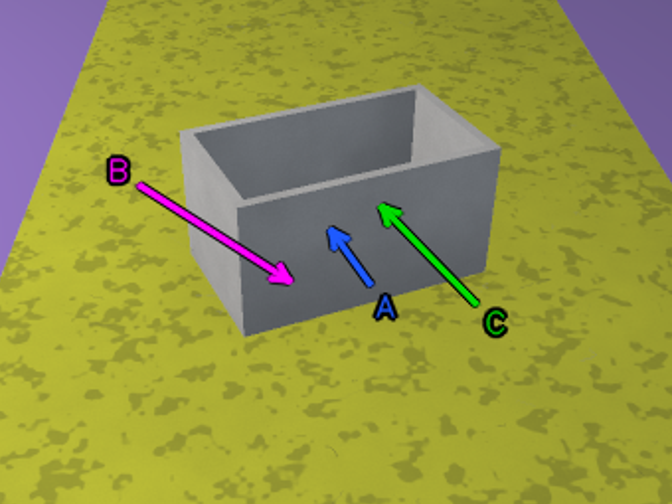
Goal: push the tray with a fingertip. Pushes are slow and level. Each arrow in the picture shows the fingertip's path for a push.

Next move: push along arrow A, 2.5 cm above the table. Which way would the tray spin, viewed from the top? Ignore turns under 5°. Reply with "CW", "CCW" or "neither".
CW
